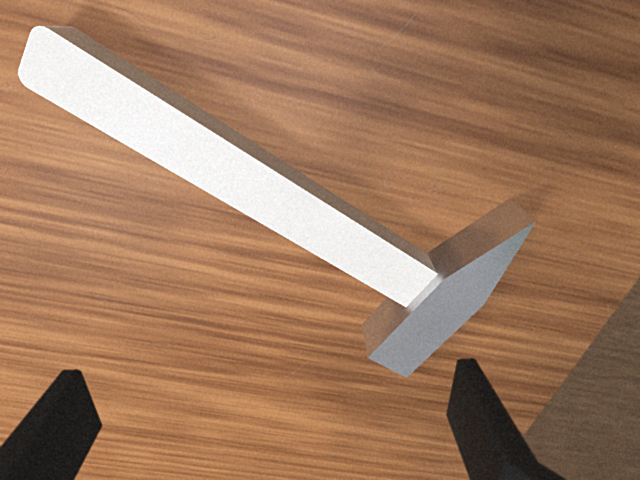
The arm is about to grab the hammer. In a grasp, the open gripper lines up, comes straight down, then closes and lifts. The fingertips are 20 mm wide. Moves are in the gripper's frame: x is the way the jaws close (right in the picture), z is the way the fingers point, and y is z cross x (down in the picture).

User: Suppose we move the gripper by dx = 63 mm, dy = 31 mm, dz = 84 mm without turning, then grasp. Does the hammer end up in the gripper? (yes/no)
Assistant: yes

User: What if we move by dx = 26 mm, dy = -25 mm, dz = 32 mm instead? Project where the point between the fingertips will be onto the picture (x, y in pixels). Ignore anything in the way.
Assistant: (369, 237)

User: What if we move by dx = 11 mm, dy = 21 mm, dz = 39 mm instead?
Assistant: (316, 345)

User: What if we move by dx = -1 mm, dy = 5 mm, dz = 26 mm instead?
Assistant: (277, 336)

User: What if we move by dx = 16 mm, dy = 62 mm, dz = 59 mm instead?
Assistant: (328, 385)
